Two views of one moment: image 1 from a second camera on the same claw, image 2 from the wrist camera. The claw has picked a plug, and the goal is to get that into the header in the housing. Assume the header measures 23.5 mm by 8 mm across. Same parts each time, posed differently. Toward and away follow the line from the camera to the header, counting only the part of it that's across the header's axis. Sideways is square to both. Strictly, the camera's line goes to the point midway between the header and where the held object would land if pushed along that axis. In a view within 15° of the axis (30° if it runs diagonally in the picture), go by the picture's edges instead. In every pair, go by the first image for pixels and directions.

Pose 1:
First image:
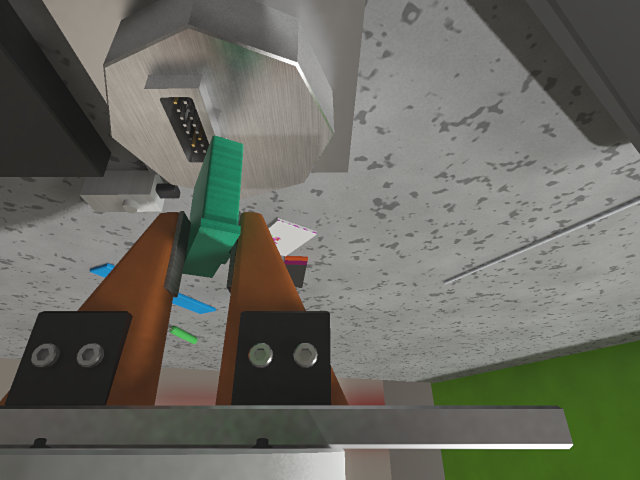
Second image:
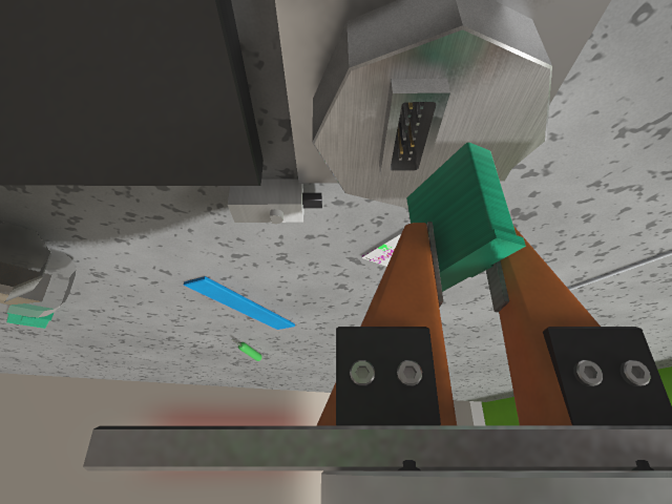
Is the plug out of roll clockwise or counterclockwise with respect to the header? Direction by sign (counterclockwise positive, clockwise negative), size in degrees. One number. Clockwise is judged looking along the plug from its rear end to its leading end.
-27

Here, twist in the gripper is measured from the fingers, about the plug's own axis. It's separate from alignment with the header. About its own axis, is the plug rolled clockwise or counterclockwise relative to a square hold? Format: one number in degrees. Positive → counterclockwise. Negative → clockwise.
-27
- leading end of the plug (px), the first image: (217, 167)
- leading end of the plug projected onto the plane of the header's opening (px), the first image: (221, 138)
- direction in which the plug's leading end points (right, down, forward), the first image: [-0.04, -0.88, 0.48]
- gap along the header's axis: 10 mm

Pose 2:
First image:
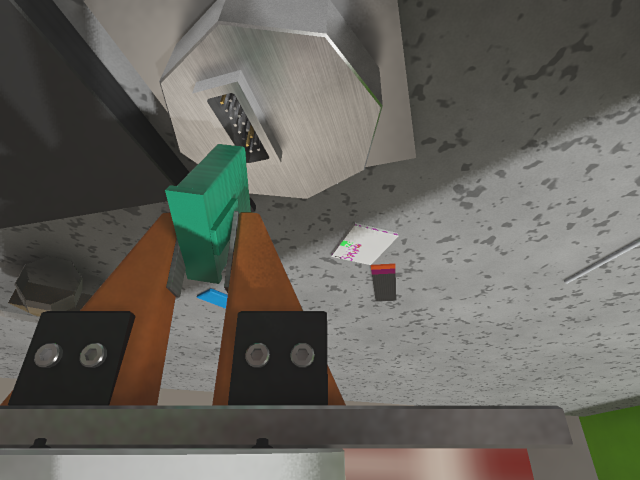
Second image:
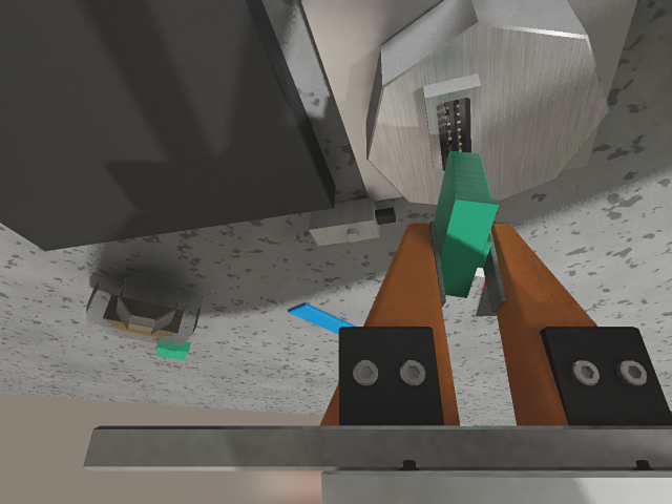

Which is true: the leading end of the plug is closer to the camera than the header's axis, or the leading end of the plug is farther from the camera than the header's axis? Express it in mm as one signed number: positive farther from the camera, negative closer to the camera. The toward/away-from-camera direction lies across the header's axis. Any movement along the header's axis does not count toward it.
6

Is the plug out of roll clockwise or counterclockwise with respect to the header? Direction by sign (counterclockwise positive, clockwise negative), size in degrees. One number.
-17

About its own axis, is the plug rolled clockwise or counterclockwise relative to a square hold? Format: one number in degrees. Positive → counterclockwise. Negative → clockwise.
-2
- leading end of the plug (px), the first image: (235, 184)
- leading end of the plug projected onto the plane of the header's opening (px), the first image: (243, 148)
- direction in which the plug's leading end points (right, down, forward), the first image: [0.18, -0.60, 0.78]
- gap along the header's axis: 14 mm
